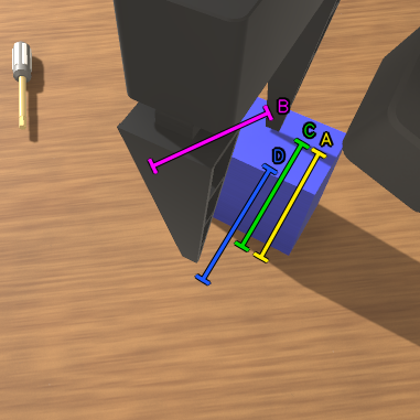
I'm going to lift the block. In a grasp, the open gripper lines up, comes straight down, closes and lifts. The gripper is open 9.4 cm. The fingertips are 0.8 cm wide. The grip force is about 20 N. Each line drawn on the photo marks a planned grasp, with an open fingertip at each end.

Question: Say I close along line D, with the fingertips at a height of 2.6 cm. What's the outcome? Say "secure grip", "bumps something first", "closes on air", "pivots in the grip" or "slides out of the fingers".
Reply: bumps something first
